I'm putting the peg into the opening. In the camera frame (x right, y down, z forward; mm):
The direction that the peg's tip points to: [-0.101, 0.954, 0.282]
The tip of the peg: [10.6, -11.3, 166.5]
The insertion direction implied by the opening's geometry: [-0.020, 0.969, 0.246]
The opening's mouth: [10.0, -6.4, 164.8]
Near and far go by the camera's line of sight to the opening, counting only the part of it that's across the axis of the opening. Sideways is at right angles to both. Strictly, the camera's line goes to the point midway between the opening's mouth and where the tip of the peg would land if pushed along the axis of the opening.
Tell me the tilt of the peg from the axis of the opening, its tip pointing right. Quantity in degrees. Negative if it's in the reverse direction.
-5

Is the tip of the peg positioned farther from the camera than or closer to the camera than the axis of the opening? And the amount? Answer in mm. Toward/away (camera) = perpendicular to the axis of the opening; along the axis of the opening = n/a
farther, 2.8 mm

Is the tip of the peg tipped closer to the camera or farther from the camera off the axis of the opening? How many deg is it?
farther, 2°

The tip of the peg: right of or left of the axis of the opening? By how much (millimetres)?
right, 0.3 mm
